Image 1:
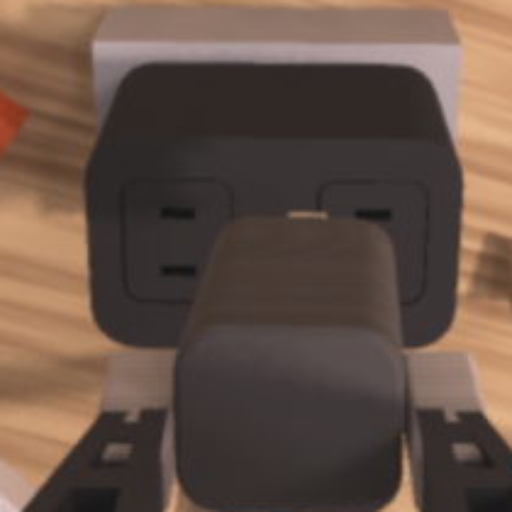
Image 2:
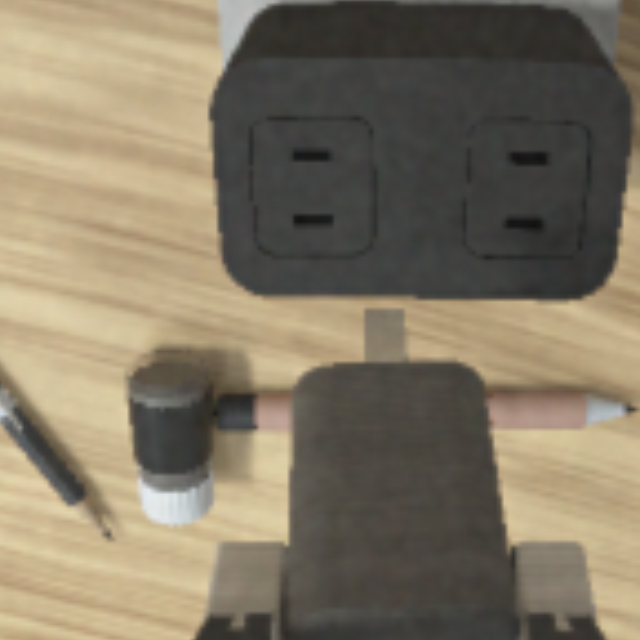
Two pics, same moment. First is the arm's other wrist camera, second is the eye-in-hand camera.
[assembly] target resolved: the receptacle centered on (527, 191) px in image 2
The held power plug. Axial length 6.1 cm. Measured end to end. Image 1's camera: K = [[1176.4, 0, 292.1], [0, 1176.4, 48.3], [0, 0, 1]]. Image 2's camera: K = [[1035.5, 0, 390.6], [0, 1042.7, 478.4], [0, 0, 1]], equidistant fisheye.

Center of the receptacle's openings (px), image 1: (177, 242)
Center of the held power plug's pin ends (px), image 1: (307, 251)
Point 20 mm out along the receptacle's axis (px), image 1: (167, 294)
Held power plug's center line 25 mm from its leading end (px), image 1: (301, 309)
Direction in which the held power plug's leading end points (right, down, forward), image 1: [0.05, -0.17, 0.98]
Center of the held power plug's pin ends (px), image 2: (383, 341)
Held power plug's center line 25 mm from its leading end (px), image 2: (390, 455)
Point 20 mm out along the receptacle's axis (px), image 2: (540, 240)
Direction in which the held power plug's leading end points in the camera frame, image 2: [-0.04, -0.74, 0.67]
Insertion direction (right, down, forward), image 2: [0.01, -0.63, 0.78]
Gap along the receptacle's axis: 29 mm
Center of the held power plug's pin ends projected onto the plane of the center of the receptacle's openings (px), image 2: (386, 258)
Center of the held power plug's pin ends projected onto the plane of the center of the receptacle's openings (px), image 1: (306, 178)
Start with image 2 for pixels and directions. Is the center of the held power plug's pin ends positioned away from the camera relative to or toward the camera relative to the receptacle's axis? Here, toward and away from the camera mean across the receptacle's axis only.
Away
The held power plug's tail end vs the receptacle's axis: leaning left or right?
Right
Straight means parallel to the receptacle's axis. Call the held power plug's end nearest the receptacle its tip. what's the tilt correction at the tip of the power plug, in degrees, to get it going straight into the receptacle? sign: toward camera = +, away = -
-9°
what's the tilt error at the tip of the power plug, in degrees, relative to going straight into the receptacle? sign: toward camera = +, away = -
+9°
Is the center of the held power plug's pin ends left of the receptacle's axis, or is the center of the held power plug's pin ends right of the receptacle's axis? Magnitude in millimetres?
Left, 27 mm
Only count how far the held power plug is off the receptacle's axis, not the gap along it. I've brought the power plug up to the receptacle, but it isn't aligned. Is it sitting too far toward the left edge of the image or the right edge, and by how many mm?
The left edge, 27 mm
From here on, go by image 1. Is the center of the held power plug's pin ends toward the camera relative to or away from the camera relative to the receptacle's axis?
Toward
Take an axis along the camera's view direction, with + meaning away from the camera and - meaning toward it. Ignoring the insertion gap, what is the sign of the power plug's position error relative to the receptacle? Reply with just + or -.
-
